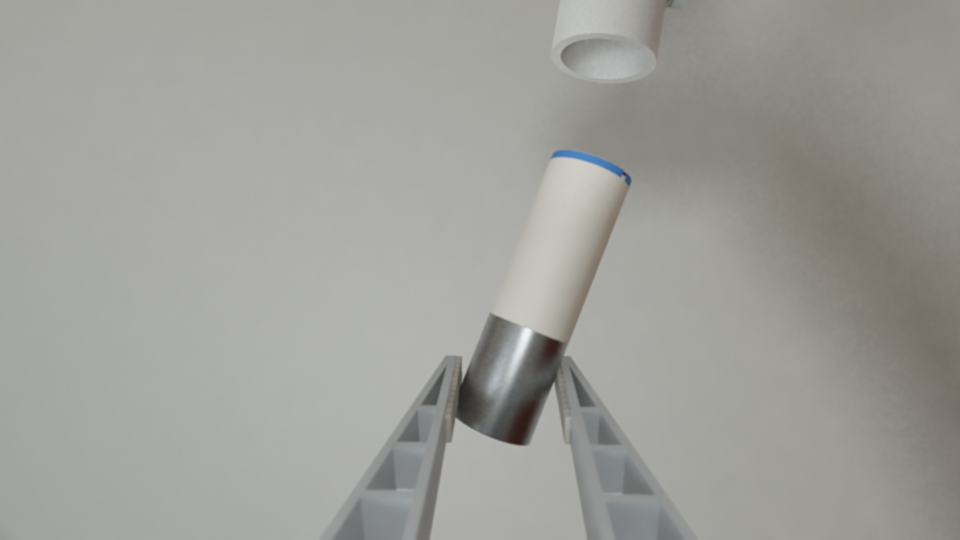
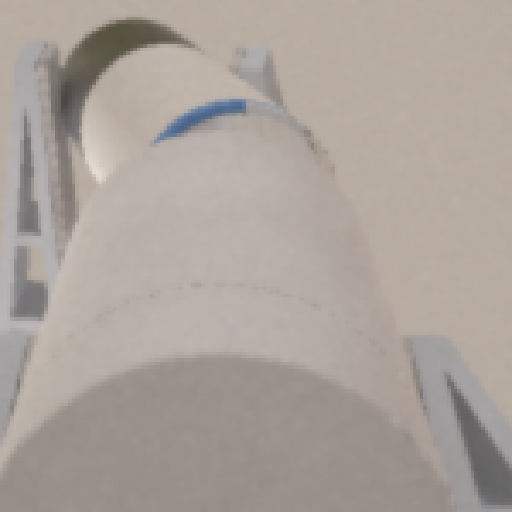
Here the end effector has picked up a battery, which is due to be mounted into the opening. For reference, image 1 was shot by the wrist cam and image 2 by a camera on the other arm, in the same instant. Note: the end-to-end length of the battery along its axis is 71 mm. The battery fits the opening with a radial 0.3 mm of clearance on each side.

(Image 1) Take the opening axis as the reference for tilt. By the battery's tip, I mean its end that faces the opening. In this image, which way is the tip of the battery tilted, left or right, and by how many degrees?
Right, 11 degrees

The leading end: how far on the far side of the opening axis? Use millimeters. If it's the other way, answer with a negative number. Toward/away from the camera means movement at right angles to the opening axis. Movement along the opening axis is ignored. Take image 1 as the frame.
0.5

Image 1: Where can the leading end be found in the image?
(591, 167)

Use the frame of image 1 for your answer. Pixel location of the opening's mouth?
(602, 60)

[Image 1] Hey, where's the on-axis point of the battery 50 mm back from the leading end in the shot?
(519, 351)

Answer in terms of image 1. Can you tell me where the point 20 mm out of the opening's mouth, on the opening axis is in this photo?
(589, 136)

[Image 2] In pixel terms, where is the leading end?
(238, 205)

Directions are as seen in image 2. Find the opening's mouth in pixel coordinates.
(219, 282)

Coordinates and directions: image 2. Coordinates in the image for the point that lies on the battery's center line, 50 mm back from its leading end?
(156, 119)

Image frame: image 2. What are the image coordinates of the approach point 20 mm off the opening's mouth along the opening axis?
(219, 226)

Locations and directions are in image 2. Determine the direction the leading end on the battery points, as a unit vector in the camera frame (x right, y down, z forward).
[0.19, 0.15, -0.97]

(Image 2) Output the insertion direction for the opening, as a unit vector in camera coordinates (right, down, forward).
[-0.01, 0.15, -0.99]

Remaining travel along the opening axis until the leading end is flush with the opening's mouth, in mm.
27.8 mm

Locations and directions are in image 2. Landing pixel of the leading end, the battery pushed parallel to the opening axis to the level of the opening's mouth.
(241, 279)

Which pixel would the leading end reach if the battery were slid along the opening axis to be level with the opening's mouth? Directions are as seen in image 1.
(609, 62)
